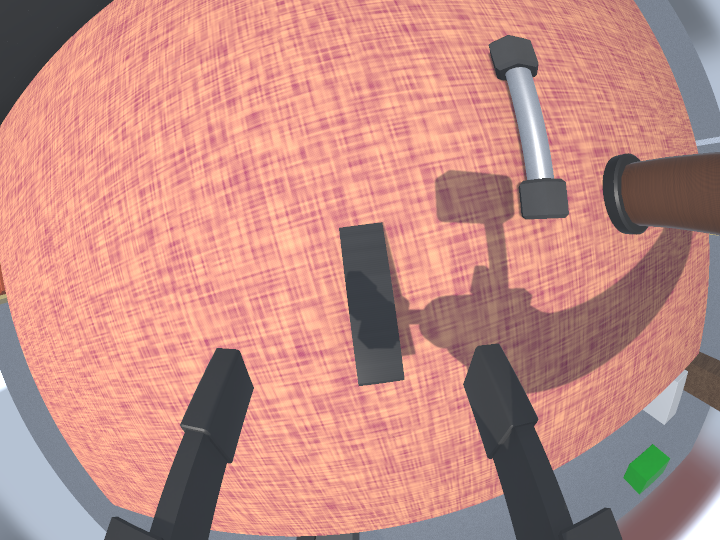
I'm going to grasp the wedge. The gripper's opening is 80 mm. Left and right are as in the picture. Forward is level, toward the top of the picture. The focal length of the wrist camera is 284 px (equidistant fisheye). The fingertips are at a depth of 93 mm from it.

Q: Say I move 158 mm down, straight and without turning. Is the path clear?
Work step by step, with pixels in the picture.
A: Path of the gripper's tip: (358, 373) to (356, 285)
Height above the table: 131 mm to -27 mm
After 129 mm, a finger hits the table at (408, 302).
Answer: No.
